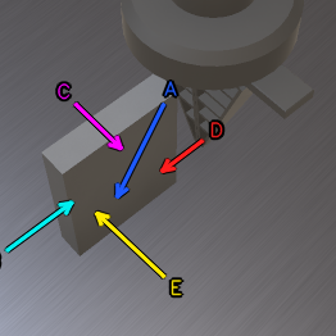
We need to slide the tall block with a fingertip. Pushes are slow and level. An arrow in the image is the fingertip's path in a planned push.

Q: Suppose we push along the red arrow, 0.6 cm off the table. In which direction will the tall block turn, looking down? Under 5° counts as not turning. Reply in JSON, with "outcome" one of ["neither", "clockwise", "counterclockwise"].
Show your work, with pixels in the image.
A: The push goes from (202, 141) to (162, 170).
In the image, it goes mostly left.
The center of mass is at (115, 168). Projected to the push's height, it's at (119, 203).
The push's line passes through the center of mass.
Pushing left, through the center of mass, slides it with almost no turn.
Answer: {"outcome": "neither"}
